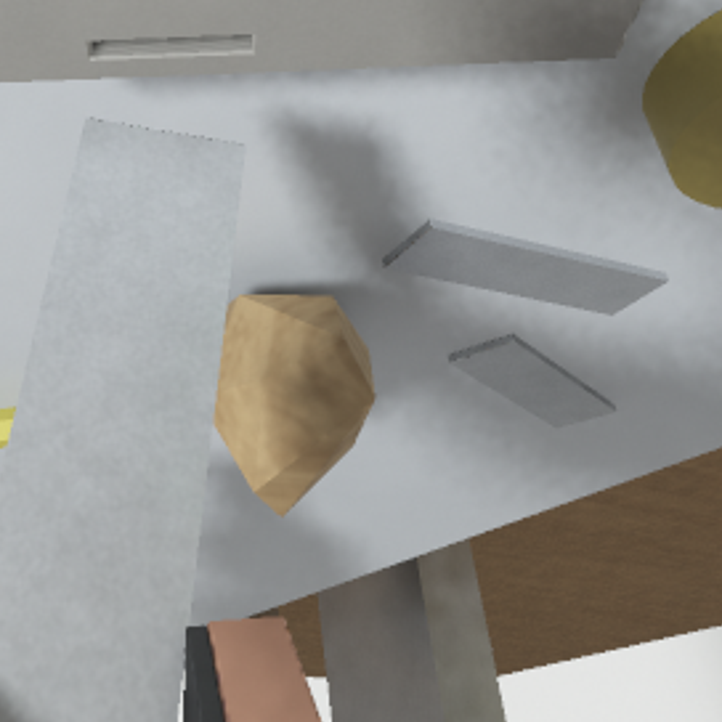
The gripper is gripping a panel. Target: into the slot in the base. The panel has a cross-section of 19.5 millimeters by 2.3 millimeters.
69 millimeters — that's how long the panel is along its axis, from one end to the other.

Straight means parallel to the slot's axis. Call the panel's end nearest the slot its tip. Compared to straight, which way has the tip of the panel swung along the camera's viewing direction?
Toward the camera

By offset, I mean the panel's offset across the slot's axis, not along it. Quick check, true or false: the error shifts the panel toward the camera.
False

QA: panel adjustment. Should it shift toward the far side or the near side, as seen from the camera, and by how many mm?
Near side, 4 mm

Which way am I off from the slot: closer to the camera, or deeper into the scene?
Deeper into the scene.

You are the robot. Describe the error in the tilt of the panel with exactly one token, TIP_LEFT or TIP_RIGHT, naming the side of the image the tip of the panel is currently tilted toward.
TIP_RIGHT

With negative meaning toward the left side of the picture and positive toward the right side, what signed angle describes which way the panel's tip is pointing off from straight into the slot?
+9.9°

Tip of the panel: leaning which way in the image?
Right

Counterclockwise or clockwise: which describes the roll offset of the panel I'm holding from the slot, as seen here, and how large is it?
Clockwise, 6.6°.

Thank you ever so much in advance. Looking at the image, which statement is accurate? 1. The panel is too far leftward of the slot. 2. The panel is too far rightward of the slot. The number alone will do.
1
